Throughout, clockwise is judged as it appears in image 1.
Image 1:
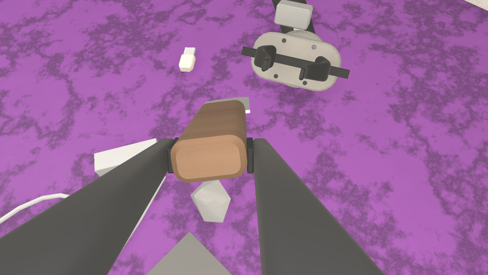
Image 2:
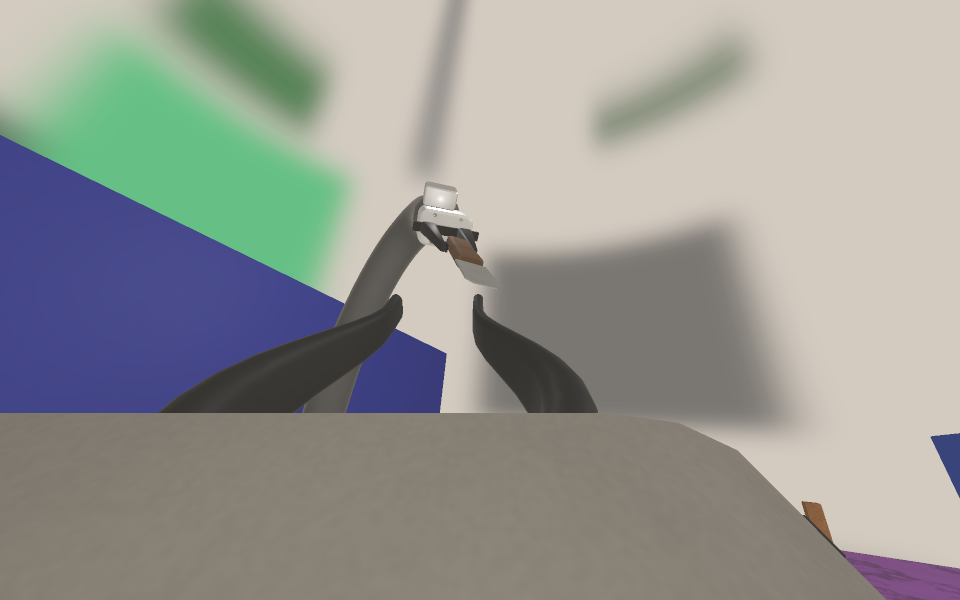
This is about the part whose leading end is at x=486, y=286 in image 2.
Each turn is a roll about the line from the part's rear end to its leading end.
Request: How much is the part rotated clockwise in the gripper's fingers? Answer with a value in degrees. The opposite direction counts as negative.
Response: -7
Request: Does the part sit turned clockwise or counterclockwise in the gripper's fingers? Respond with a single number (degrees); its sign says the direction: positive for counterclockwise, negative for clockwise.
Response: 7
